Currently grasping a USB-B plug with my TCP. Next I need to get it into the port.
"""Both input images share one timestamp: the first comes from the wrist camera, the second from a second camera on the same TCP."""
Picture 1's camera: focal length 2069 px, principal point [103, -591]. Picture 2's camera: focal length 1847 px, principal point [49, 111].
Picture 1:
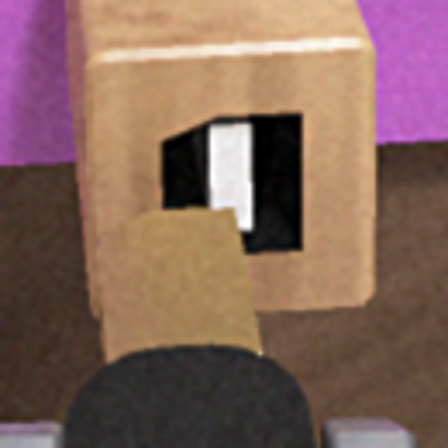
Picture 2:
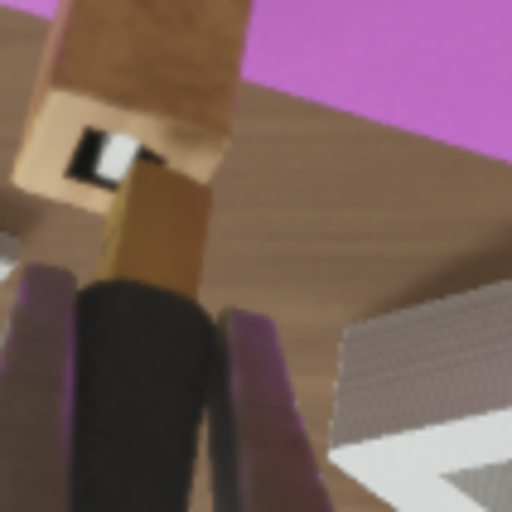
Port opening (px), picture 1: [232, 186]
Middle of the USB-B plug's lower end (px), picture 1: [166, 274]
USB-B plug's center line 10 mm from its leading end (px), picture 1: [183, 404]
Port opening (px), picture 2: [116, 164]
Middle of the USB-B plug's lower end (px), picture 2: [163, 193]
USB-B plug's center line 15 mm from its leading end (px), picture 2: [136, 347]
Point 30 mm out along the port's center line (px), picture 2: [47, 479]
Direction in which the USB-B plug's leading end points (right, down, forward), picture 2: [0.18, -0.79, 0.59]
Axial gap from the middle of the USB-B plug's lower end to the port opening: 3.3 mm
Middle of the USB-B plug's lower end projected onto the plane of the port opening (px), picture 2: [169, 161]
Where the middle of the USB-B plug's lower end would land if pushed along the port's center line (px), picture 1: [160, 236]
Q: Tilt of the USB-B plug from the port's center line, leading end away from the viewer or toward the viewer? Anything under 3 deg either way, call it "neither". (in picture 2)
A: neither
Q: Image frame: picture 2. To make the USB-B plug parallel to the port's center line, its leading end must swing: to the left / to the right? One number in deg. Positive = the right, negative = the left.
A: 1
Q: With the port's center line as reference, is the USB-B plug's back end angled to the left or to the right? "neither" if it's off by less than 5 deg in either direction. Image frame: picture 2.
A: neither
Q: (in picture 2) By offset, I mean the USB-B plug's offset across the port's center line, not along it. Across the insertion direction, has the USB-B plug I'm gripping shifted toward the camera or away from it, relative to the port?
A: It has shifted toward the camera.
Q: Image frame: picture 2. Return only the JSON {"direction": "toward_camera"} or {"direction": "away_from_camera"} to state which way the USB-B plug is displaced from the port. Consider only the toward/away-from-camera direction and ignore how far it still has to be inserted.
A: {"direction": "toward_camera"}
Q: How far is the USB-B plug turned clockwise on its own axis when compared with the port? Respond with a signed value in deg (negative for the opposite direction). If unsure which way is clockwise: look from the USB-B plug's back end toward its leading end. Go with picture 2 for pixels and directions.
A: 0
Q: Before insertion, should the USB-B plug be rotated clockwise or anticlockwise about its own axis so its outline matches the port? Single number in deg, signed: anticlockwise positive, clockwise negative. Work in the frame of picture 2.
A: 0
